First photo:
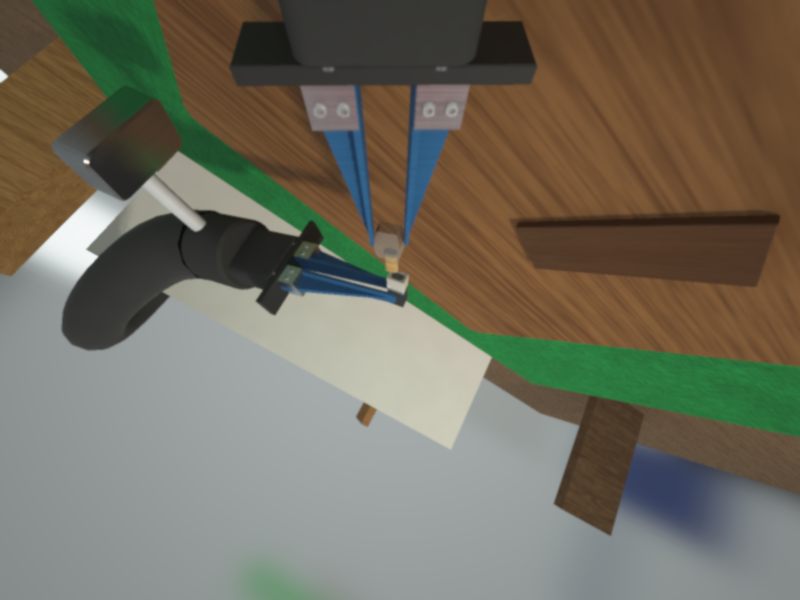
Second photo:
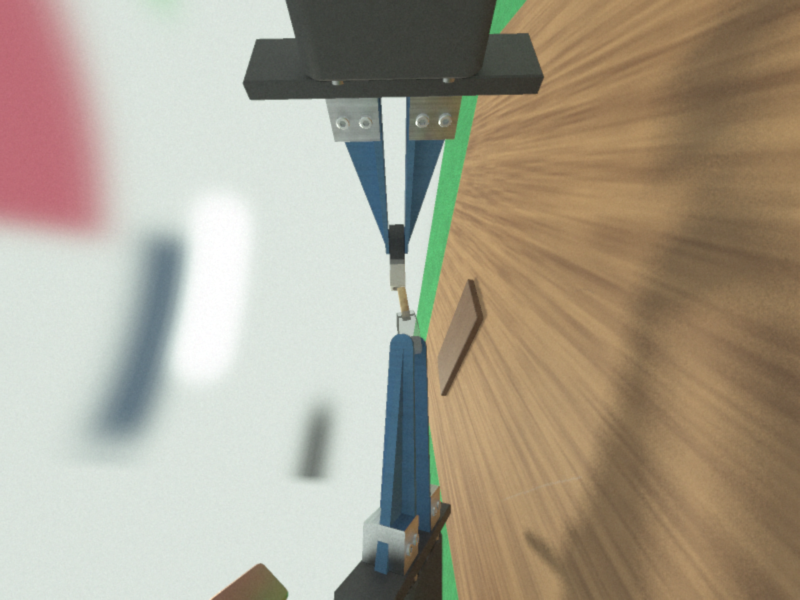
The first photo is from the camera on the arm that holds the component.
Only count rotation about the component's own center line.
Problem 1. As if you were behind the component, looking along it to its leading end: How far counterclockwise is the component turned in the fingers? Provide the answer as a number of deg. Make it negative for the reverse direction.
-20
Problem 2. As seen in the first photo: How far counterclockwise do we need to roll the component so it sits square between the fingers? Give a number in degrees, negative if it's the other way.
20
